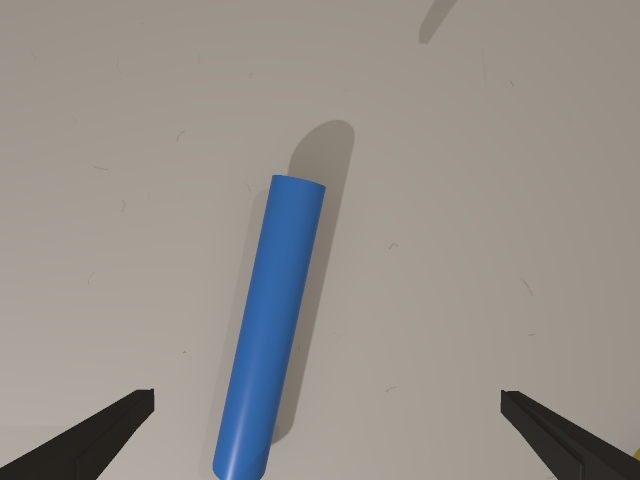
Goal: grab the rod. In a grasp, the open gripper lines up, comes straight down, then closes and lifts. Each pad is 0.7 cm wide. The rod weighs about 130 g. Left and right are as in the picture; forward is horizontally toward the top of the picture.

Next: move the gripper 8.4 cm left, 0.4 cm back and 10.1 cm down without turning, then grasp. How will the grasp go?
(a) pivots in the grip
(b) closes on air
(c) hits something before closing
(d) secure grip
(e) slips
c

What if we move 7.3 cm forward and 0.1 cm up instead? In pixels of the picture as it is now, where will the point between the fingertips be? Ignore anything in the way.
(326, 143)

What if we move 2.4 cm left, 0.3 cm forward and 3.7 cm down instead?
(267, 345)
